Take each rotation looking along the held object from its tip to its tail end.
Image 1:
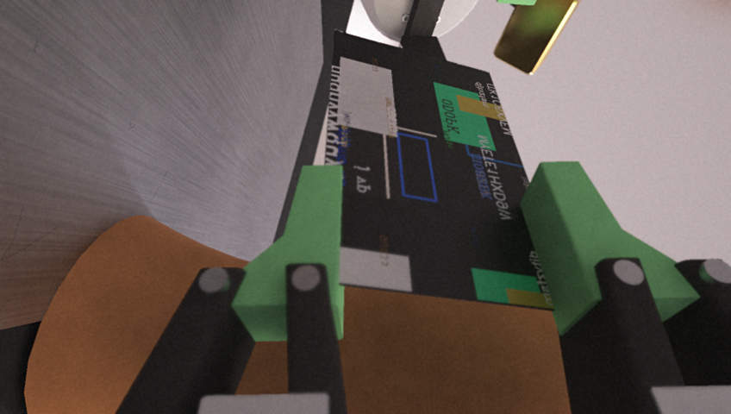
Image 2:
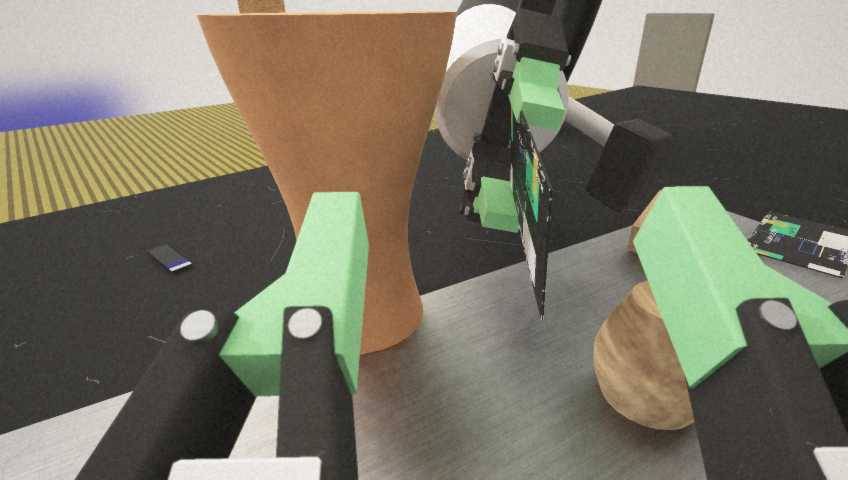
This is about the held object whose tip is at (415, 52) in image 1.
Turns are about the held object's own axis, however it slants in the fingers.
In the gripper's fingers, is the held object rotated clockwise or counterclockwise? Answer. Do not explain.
counterclockwise
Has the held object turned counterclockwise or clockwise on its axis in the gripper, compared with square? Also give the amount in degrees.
17° counterclockwise
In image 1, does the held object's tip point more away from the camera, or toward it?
away
